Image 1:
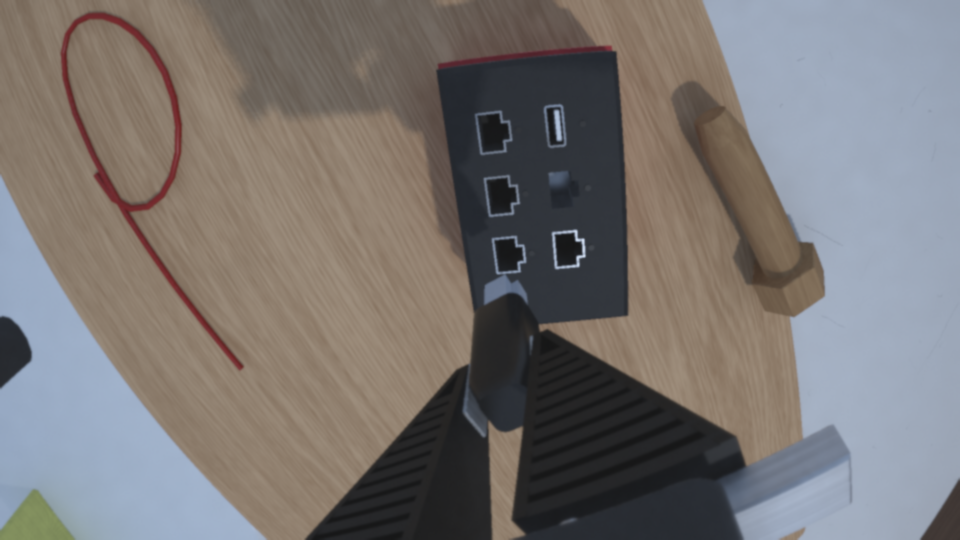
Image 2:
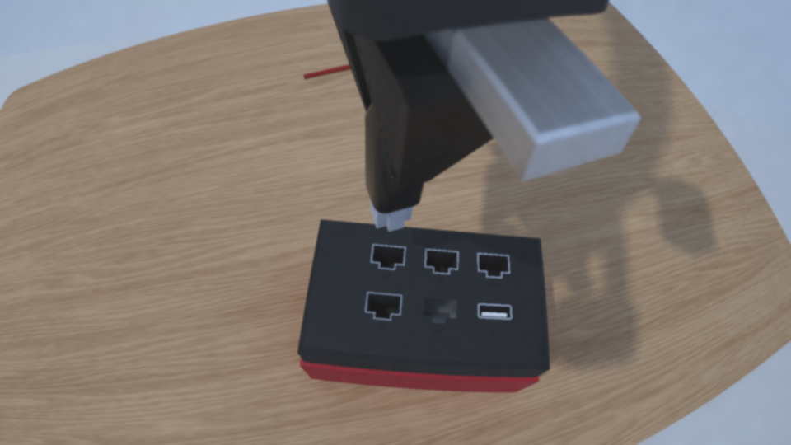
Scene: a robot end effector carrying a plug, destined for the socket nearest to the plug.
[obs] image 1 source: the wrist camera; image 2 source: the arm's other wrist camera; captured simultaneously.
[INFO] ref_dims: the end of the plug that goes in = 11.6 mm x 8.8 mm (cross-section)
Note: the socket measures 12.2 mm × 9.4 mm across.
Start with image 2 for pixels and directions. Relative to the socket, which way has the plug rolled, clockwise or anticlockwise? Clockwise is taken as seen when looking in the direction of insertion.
Anticlockwise
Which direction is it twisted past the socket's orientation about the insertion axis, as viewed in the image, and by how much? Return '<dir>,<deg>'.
counterclockwise,23
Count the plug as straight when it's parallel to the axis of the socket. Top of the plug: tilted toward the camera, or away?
Toward
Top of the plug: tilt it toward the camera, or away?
Away
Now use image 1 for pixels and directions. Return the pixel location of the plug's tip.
(505, 295)
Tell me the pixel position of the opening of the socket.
(506, 255)
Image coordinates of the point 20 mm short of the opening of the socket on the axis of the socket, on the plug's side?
(505, 281)
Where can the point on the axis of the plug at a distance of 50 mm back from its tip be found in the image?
(510, 406)
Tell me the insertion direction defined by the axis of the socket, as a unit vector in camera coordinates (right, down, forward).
[0.07, -0.42, 0.91]
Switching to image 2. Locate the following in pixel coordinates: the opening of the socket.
(388, 254)
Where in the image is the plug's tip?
(390, 215)
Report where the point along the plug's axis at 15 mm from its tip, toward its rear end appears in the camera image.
(392, 191)
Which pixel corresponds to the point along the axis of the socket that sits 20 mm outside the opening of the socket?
(389, 229)
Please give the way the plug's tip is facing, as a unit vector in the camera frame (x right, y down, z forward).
[-0.05, 0.47, 0.88]
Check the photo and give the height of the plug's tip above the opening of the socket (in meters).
0.0292 m
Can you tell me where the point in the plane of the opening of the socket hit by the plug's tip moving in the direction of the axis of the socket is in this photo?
(388, 255)
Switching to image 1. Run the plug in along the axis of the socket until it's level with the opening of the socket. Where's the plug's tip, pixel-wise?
(507, 255)
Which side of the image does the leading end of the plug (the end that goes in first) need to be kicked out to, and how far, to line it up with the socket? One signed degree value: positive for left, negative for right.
-2°
